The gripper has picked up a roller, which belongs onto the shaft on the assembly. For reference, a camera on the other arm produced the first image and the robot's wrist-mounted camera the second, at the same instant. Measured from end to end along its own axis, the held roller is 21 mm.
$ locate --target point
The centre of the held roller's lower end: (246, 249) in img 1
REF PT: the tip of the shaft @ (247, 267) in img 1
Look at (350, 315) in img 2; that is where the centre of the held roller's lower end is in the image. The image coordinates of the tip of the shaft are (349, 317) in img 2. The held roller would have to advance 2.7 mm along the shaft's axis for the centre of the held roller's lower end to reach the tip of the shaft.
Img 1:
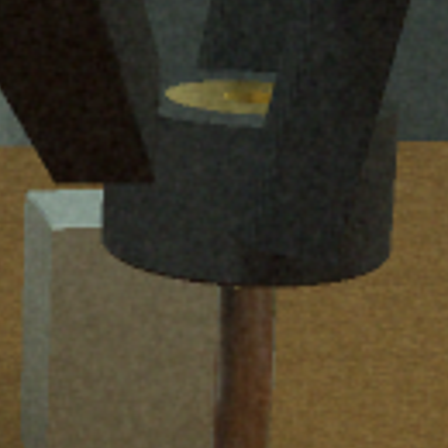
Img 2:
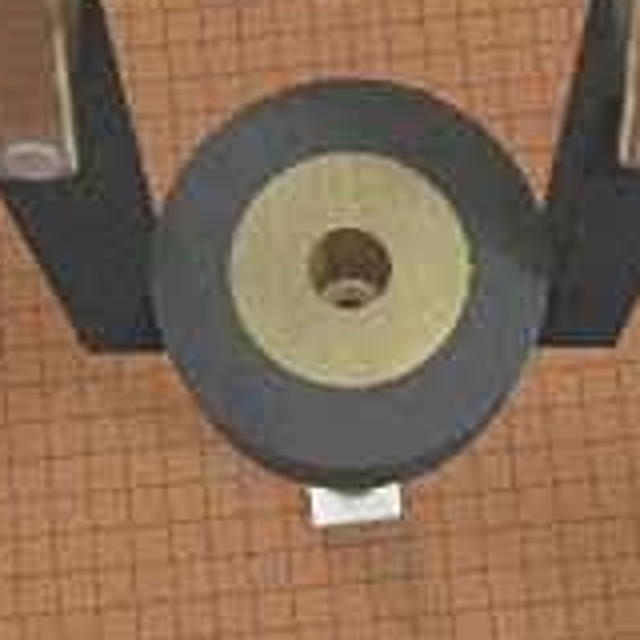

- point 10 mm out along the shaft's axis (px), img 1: (251, 196)
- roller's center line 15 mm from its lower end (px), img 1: (251, 141)
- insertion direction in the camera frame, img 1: [-0.06, 0.97, 0.25]
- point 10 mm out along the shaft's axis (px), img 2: (349, 297)
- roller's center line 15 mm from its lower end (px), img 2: (349, 283)
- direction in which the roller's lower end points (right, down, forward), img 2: [0.02, 0.17, 0.98]
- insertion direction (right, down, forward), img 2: [0.02, 0.17, 0.98]
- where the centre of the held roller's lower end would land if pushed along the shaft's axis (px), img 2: (350, 320)
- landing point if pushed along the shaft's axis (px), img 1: (245, 267)
